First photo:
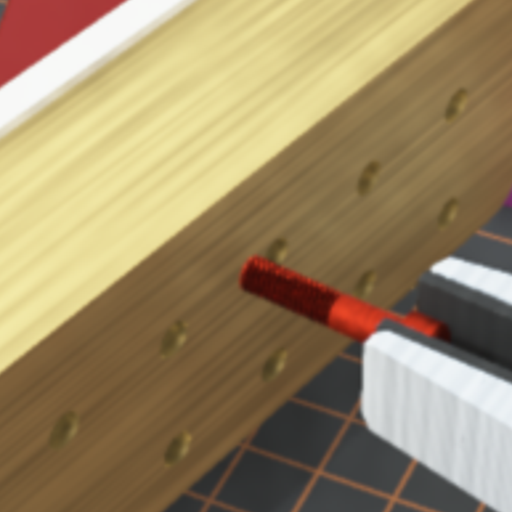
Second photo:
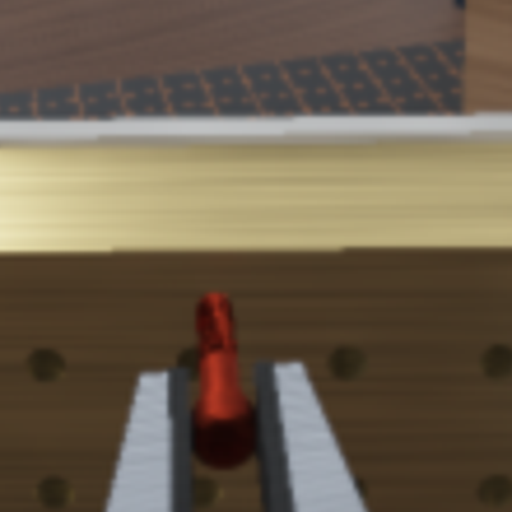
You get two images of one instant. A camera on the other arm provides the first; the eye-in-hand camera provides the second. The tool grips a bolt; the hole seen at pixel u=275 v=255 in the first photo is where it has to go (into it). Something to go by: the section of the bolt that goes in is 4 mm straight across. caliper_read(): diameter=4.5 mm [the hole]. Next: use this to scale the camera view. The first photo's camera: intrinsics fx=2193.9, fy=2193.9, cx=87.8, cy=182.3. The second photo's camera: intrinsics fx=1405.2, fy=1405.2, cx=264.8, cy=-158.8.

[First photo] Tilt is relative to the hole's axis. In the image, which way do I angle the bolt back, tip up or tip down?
Tip up
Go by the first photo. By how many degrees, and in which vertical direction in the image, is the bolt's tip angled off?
5° down
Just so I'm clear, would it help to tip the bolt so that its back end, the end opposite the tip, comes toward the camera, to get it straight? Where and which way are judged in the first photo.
Yes
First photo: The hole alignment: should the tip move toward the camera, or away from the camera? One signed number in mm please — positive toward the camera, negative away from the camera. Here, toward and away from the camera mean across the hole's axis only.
-18
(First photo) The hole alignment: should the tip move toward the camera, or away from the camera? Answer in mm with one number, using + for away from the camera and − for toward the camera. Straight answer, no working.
18
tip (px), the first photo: [249, 272]
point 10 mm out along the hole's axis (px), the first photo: [347, 295]
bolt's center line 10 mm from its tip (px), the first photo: [333, 309]
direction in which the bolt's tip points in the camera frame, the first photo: [-0.80, -0.35, 0.48]
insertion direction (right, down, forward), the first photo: [-0.74, -0.41, 0.54]
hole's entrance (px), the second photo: [347, 363]
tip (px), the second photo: [214, 308]
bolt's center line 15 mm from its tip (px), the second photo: [221, 398]
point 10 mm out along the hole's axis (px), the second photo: [350, 421]
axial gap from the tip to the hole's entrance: 8 mm
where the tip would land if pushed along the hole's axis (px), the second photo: [218, 267]
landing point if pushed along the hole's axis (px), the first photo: [189, 239]
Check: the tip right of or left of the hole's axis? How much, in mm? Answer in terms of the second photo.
15 mm left
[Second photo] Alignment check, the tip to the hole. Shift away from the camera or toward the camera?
away
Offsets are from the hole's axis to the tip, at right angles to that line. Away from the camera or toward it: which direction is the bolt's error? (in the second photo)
Toward the camera.
